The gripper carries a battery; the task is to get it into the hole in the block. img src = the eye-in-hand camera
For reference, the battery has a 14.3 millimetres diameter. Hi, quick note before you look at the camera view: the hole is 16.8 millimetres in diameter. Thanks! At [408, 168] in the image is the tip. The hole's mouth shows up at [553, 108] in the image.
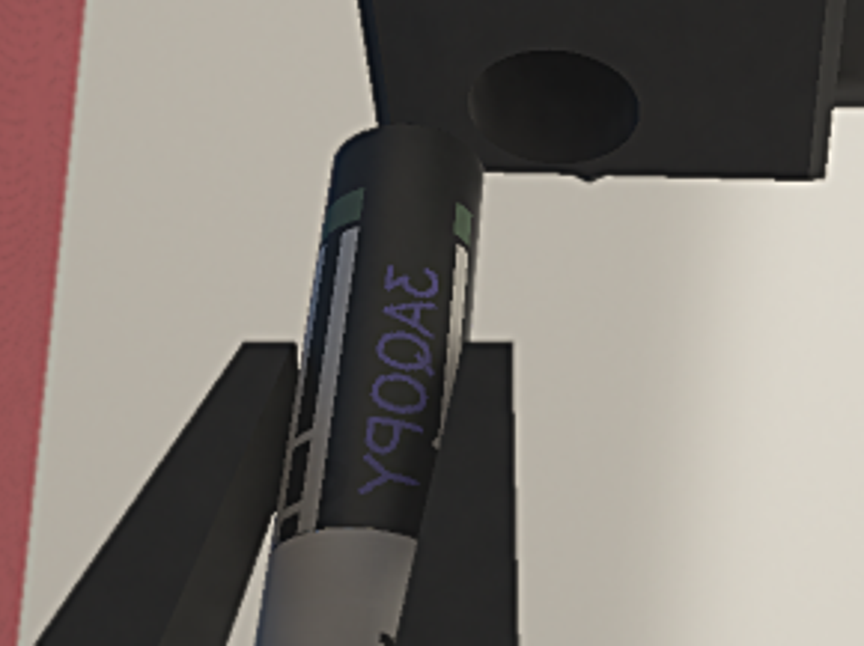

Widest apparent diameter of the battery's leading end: 152 px
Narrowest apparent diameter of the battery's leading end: 92 px
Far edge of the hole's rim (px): [544, 163]
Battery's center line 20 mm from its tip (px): [386, 353]
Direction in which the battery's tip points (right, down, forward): [0.00, -0.70, 0.72]
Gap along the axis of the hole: 0.75 cm
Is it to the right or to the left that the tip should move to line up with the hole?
Right
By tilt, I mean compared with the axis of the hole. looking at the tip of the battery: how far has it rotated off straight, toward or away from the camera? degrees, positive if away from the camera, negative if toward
-2°
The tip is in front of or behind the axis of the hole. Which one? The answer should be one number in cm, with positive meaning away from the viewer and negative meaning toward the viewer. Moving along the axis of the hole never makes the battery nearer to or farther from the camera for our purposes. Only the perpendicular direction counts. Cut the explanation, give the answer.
0.24
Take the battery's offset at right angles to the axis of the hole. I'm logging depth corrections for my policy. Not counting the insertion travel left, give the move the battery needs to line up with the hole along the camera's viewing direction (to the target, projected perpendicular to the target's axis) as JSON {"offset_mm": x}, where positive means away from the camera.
{"offset_mm": -2.4}
